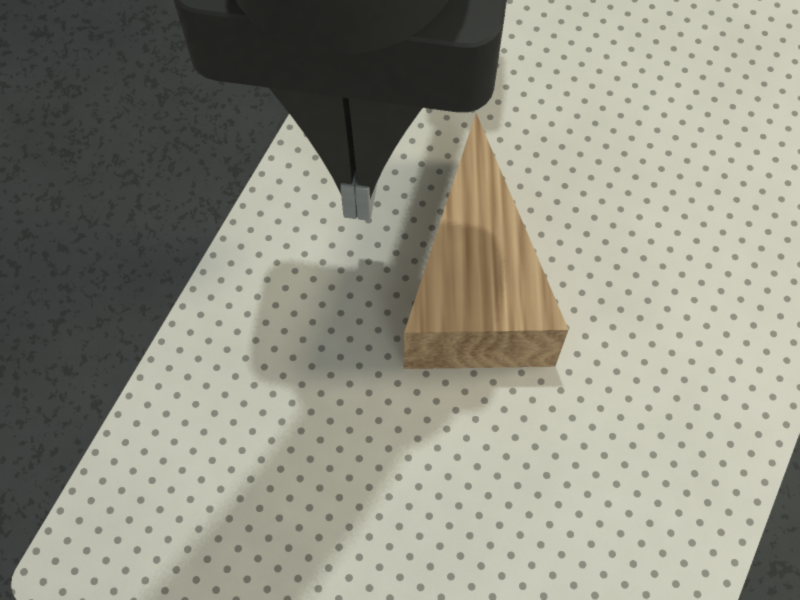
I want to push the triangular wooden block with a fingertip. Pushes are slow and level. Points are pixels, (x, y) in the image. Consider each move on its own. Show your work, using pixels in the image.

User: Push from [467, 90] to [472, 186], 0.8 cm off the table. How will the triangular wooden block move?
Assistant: Center of mass: [479, 276]
The line of the push goes through the center of mass.
That leaves almost no lever to turn it.
Answer: It slides along with almost no turn.

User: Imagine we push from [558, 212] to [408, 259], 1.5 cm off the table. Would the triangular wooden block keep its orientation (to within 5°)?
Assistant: Center of mass: [479, 276]
Looking along the push, its line passes 2.1 cm right of the center of mass.
Pushing on the right turns it counterclockwise.
Answer: No

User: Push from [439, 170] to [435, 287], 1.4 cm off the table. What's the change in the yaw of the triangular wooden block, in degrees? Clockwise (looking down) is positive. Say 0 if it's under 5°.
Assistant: Center of mass: [479, 276]
Looking along the push, its line passes 1.9 cm right of the center of mass.
The fingertip meets that side 76° from head-on, so it slides along it, and the force ends up near the center of mass.
Answer: 0

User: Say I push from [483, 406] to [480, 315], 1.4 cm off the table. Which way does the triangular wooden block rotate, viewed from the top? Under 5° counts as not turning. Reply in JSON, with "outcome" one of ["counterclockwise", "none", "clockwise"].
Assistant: Center of mass: [479, 276]
Looking along the push, its line passes 0.1 cm right of the center of mass.
That leaves almost no lever to turn it.
Answer: {"outcome": "none"}

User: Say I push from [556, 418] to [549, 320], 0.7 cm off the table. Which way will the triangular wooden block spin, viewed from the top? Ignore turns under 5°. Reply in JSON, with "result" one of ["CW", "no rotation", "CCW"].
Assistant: Center of mass: [479, 276]
Looking along the push, its line passes 3.1 cm right of the center of mass.
Pushing on the right turns it counterclockwise.
Answer: {"result": "CCW"}

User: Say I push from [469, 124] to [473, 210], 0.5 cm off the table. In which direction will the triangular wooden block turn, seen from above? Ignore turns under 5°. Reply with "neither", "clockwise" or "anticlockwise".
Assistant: Center of mass: [479, 276]
The line of the push goes through the center of mass.
That leaves almost no lever to turn it.
Answer: neither
